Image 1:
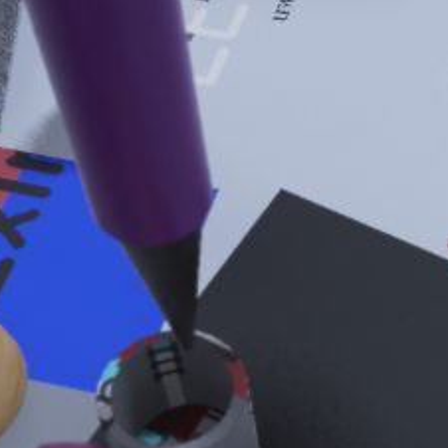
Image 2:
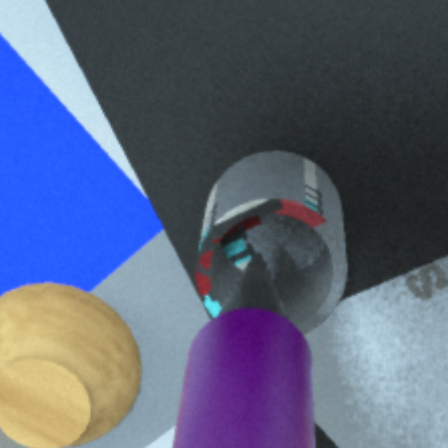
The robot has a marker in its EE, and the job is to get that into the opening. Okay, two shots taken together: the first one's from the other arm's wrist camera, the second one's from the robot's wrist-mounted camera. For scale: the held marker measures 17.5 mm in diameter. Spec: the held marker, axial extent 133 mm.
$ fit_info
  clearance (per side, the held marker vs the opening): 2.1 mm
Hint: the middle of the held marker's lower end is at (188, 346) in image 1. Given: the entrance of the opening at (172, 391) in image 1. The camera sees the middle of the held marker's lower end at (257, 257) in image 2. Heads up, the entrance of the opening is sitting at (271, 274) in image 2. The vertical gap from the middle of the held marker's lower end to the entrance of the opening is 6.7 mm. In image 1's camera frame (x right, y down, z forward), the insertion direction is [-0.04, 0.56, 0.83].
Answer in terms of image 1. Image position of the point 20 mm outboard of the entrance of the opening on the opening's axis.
(154, 329)

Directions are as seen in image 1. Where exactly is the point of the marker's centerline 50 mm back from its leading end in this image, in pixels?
(140, 150)

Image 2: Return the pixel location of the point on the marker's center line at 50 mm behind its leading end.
(247, 400)

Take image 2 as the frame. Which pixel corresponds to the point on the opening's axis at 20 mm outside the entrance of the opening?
(268, 322)

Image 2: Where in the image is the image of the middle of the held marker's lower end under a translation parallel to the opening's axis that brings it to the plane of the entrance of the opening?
(258, 242)

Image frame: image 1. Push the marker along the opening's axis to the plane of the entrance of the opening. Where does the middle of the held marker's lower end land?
(192, 365)

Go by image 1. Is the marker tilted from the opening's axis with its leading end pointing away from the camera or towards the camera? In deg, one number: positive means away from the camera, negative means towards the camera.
0.0

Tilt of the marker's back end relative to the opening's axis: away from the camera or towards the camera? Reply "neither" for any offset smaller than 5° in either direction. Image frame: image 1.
neither

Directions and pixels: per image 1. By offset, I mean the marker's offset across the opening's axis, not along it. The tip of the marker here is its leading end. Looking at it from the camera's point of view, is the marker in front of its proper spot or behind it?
behind

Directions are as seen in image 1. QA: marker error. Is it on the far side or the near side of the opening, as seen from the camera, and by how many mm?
Far side, 4 mm

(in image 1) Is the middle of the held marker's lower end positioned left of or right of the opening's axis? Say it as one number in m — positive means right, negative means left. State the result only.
0.005
